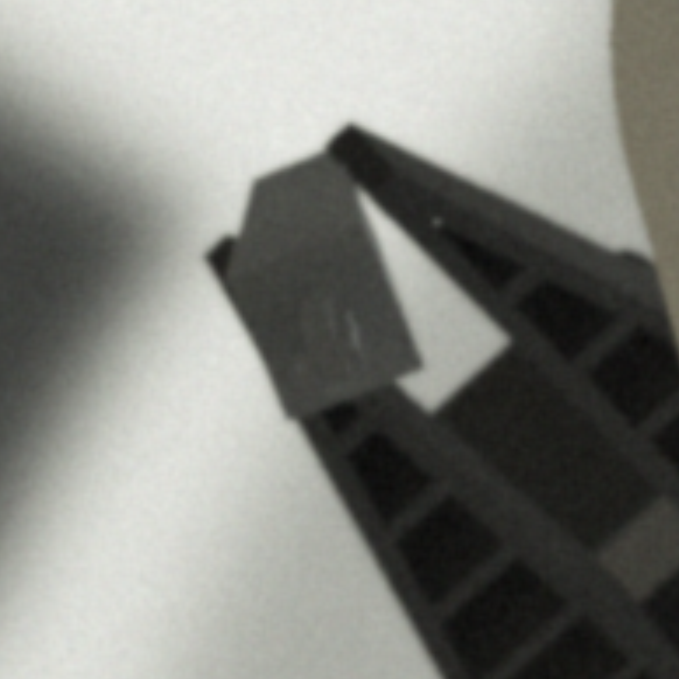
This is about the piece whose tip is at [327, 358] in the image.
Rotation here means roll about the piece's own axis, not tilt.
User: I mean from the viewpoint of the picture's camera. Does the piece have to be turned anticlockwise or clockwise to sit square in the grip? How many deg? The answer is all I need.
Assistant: 20° anticlockwise

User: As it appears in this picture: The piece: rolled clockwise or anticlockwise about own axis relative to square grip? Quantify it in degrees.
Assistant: 20° clockwise

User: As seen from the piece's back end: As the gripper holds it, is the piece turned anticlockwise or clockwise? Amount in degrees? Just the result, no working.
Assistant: 20° anticlockwise
